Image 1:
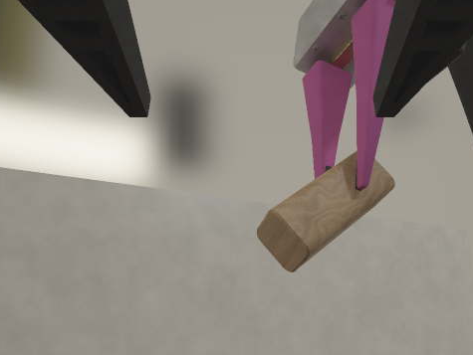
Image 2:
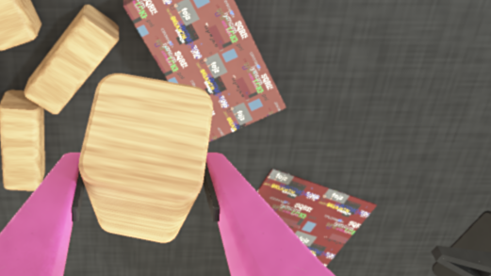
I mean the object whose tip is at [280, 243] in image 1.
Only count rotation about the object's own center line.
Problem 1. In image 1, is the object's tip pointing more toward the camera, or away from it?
toward

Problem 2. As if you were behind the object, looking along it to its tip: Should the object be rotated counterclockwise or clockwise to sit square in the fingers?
counterclockwise

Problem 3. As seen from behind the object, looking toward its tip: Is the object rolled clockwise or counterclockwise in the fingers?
clockwise
